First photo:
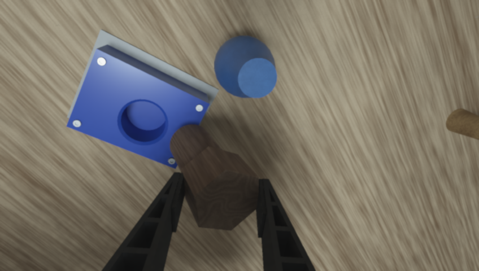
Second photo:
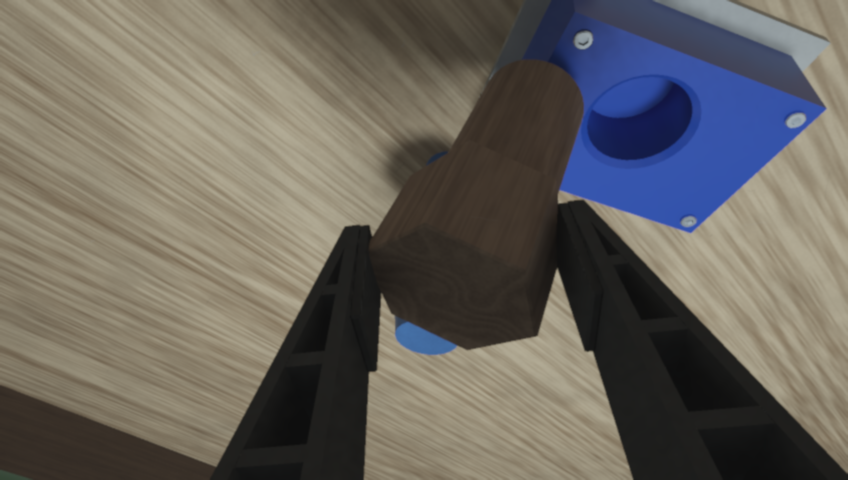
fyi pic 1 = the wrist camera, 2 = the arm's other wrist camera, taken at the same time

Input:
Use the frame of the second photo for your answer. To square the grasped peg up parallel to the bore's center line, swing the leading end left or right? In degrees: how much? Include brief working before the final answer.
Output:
Leading end at [532, 107]
50 mm back along its center line: [480, 224]
If it were straight, that would be at [535, 234]
The difference has a component of 51.8 px left
At about 4.41 px/mm, that's 51.8 / 4.41 = 11.7 mm
Its tail end leans asin(11.7 / 50) = 14° that way, so its leading end points right
=> left, 14 degrees
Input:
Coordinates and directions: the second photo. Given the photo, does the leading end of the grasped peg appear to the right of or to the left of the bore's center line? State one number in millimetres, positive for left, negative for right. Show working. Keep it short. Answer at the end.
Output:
Leading end at [532, 107], bore at [639, 125]
Gap along the axis ≈ 6.6 mm
Pushed straight in, it lands at [531, 94]
Its miss has a component of 102.3 px left
Scale that way ≈ 3.56 px/mm
Offset = 102.3 / 3.56 = 28.7 mm
=> 28.7
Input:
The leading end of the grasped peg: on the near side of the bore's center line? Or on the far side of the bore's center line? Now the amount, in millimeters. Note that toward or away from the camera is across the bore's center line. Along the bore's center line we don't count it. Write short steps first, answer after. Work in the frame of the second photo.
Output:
The second photo: leading end at [532, 107], bore at [639, 125]
The first photo: leading end at [190, 143], bore at [143, 123]
Let g be the gap along the axis, d the offset away from the second photo's camera, and s the offset to the right in the second photo
s ≈ -28.7 mm
In the second photo it looks -13.9 mm out along the axis: 0.61 g + 0.79 d + 0.11 s = -13.9
In the first photo it looks 2.8 mm out along the axis: 0.35 g - 0.79 d + 0.5 s = 2.8
Solving: g = 6.7 mm, d = -18.8 mm
=> near side, 18.8 mm
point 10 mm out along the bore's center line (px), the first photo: [141, 128]
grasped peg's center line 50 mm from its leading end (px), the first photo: [214, 180]
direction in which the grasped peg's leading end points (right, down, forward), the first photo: [-0.40, -0.41, 0.82]
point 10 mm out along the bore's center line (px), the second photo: [644, 145]
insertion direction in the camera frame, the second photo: [0.12, -0.75, 0.65]
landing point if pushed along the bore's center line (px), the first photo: [190, 139]
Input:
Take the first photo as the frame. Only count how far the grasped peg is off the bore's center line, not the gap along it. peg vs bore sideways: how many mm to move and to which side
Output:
33.4 mm, left
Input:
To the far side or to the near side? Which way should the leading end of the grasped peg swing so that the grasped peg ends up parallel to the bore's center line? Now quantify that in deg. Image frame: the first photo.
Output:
0 degrees
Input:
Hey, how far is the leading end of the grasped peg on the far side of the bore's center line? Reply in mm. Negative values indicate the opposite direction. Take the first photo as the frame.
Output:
8.1
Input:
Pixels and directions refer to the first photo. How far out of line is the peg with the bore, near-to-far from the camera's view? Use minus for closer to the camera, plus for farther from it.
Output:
+8.1 mm
